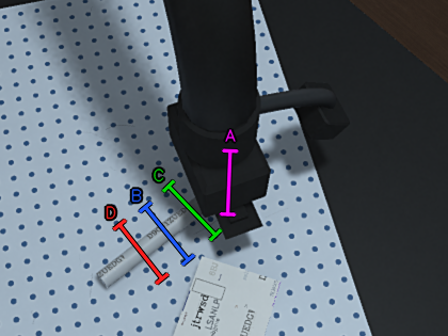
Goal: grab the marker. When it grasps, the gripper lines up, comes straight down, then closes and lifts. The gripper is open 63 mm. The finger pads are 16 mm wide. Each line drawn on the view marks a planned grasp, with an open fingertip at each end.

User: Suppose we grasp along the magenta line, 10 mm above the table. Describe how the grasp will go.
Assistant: It slips out as the fingers close.
